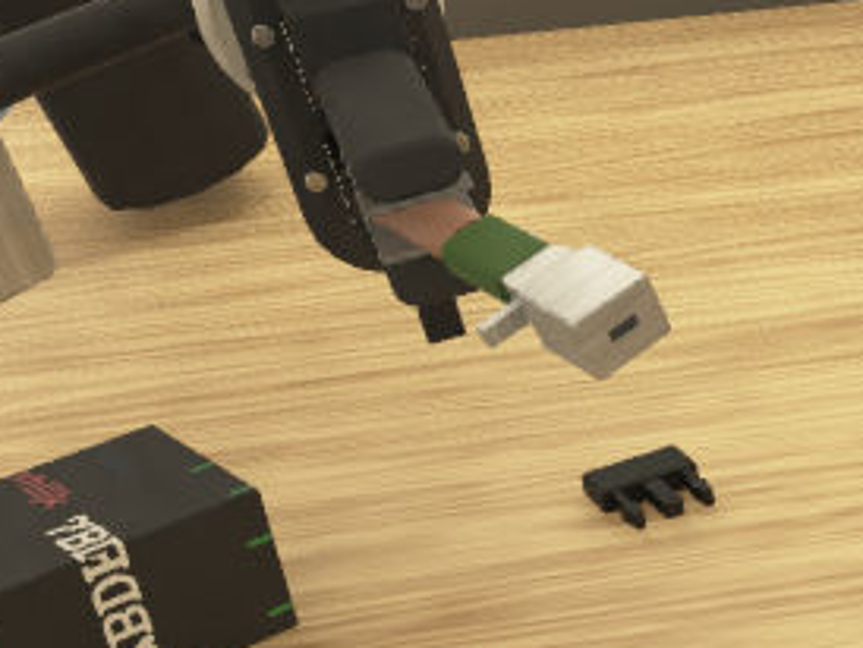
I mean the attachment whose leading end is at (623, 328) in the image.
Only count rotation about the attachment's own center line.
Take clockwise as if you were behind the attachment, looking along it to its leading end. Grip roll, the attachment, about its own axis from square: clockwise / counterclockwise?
Clockwise
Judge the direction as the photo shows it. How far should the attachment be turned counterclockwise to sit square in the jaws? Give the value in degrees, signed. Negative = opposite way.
-10
